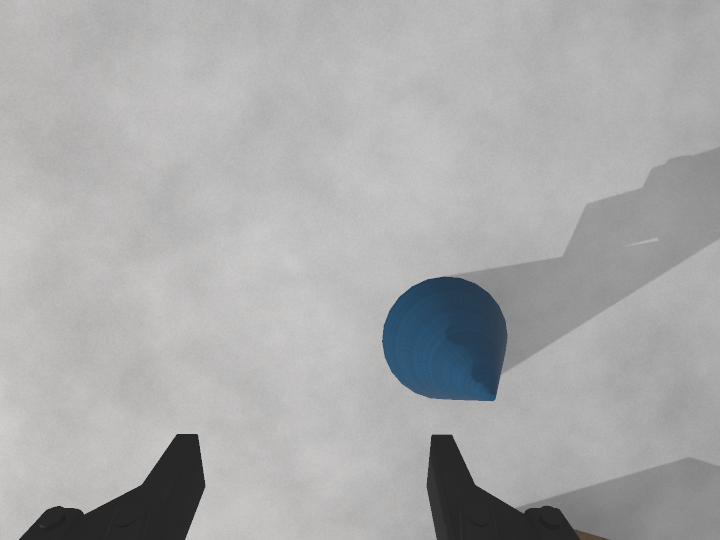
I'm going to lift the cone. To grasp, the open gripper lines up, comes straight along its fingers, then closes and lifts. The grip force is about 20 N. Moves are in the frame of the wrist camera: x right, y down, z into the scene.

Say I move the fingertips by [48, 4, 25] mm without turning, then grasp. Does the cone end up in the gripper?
No.

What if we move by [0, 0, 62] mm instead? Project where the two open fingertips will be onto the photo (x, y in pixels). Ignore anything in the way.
[256, 395] and [405, 396]

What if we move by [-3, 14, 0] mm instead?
[192, 510] and [418, 510]
